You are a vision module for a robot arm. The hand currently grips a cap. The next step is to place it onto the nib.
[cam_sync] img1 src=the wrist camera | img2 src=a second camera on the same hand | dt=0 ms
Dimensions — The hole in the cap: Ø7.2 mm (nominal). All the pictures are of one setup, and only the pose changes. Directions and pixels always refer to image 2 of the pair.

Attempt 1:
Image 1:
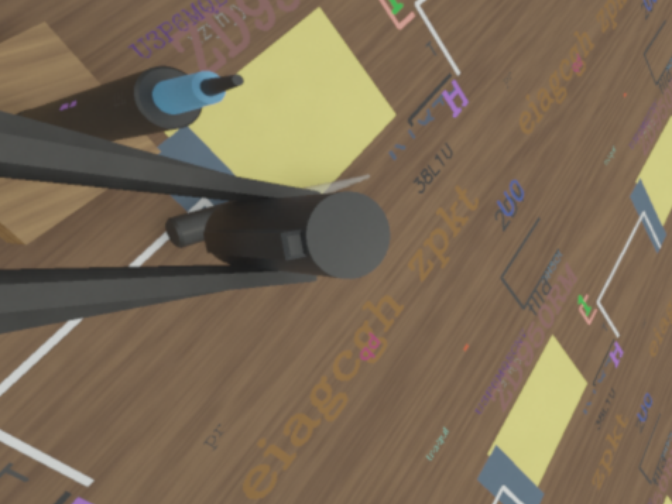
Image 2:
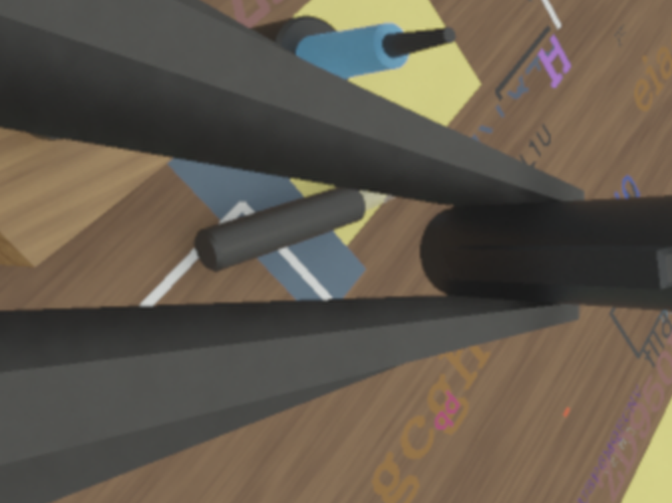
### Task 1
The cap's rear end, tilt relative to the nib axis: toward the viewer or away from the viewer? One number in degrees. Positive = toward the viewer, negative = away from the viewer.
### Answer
+8

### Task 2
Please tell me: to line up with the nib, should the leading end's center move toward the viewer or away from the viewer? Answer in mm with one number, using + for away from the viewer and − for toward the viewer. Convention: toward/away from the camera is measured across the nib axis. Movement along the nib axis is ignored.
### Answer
+5.4

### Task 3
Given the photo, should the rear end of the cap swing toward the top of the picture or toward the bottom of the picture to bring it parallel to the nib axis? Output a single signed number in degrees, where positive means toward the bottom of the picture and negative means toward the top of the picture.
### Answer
+2

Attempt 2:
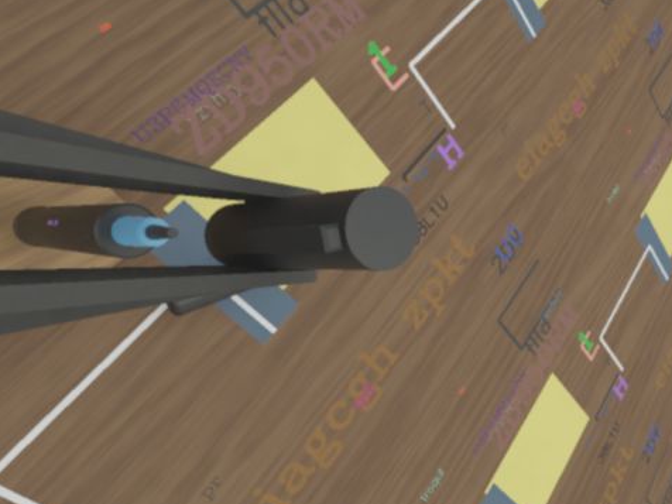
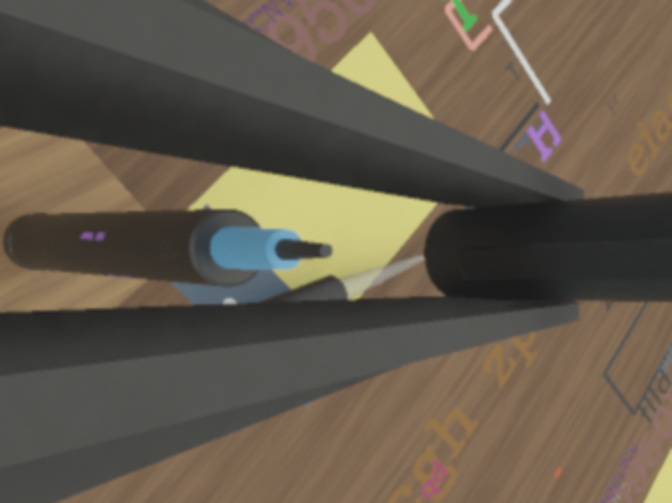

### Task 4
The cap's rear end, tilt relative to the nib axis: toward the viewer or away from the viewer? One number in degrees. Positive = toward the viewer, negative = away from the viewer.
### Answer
-1

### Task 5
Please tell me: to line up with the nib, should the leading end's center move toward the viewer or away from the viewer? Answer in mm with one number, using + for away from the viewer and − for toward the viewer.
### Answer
-1.5

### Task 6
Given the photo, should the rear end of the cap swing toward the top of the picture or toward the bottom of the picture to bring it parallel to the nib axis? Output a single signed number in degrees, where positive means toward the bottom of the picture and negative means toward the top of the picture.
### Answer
+2
